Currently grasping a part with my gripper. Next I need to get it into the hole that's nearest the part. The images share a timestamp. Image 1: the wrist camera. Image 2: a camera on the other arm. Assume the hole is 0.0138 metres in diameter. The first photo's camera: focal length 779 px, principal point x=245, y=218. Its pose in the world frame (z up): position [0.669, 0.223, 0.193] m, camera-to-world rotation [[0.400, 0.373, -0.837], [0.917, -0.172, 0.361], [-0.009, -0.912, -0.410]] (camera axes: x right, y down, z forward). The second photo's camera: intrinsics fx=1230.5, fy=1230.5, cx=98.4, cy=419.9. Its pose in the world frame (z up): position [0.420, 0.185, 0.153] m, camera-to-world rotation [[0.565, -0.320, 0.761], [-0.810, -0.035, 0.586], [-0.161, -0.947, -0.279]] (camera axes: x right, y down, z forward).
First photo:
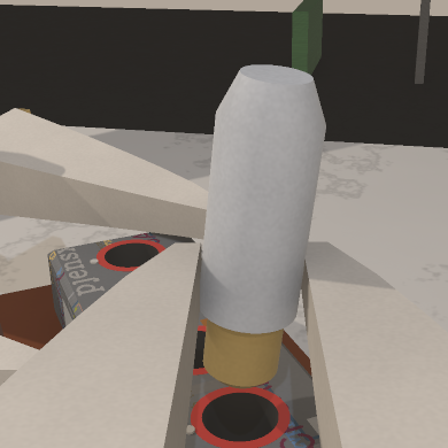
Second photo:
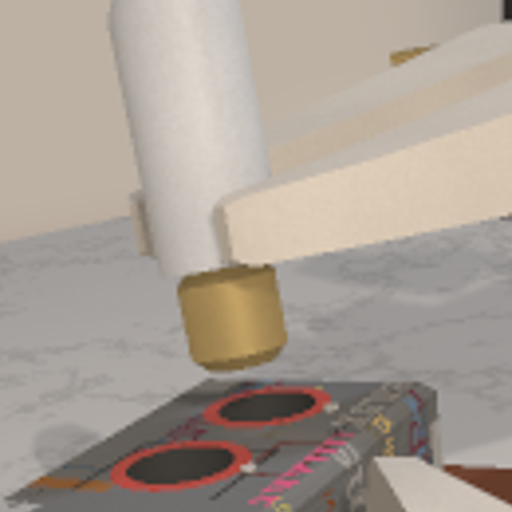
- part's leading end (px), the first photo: x=239, y=372
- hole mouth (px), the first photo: x=240, y=416
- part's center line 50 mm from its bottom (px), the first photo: x=272, y=103
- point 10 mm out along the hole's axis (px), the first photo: x=239, y=369
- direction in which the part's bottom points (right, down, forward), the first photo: [-0.11, 0.90, 0.42]
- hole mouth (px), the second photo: x=266, y=406
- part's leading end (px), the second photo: x=242, y=364
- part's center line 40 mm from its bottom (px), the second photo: x=183, y=67
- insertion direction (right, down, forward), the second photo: [0.16, 0.95, 0.28]
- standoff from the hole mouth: 7.1 mm
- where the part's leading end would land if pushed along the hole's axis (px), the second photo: x=248, y=413
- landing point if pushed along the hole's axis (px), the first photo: x=239, y=404
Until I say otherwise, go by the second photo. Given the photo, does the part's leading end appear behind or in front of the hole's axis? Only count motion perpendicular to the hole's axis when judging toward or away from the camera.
in front
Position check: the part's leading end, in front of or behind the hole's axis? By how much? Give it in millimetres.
in front, 2.1 mm
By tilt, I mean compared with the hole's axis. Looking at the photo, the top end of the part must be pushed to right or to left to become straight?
right
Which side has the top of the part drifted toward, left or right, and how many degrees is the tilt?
Left, 4°
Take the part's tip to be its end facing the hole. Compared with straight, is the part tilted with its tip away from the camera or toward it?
It's tilted with its tip toward the camera.
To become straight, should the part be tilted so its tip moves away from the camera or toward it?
It should be tilted so its tip moves away from the camera.
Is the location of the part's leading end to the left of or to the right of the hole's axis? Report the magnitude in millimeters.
left, 2.6 mm
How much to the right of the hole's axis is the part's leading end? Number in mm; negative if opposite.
-2.6
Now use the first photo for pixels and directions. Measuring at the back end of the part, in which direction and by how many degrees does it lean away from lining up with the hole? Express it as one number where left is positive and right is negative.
-7°
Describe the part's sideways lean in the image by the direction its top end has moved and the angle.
Right, 7°
